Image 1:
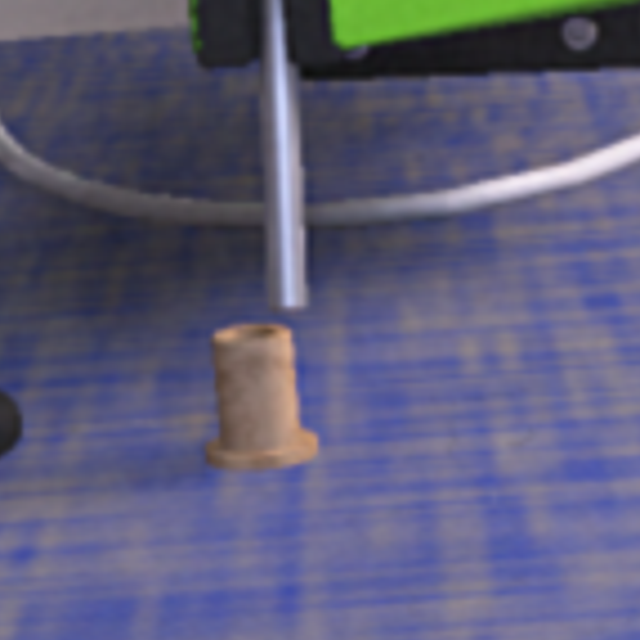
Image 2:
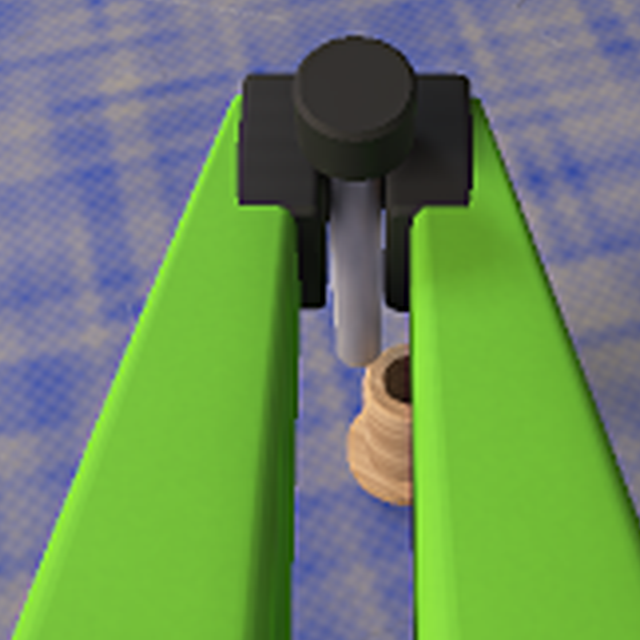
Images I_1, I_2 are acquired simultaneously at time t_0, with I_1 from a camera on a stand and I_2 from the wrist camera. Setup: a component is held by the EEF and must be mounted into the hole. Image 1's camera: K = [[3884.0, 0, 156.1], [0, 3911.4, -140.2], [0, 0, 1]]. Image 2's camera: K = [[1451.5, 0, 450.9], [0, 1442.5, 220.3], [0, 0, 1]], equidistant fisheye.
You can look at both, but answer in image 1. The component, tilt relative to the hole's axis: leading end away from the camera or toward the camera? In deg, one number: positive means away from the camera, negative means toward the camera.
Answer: -11
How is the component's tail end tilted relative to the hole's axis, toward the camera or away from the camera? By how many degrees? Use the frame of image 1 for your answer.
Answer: away, 11°
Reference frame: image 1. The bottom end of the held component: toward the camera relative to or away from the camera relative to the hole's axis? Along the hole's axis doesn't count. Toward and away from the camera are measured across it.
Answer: toward
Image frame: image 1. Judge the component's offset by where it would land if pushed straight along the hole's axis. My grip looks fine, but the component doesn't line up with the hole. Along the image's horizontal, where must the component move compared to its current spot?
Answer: To the left of it.
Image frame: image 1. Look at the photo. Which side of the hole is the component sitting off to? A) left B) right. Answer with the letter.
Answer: B
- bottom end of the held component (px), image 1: (287, 312)
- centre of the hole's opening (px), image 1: (250, 333)
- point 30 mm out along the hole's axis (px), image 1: (228, 89)
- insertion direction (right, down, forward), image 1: [0.09, 0.99, 0.11]
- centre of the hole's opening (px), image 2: (411, 379)
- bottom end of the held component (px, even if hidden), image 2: (358, 349)
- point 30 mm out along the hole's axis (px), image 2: (418, 195)
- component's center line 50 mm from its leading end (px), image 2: (355, 92)
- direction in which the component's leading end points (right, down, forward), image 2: [-0.05, 0.45, 0.89]
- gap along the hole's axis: 2.9 mm
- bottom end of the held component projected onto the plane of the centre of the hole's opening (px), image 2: (359, 365)
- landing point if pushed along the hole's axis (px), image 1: (289, 335)
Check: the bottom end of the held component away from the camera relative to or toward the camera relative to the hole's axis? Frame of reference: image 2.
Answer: away
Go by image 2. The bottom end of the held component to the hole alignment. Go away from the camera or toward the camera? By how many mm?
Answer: toward, 1.8 mm
